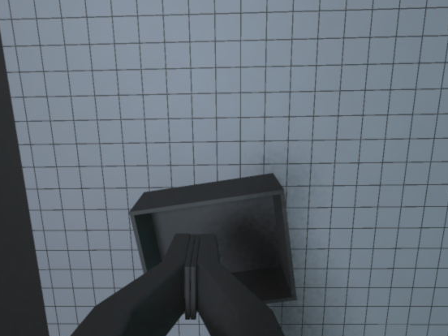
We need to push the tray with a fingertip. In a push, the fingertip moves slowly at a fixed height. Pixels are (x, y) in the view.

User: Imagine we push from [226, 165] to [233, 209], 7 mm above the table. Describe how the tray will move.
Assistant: It slides, and turns clockwise by about 10° (seen from above).
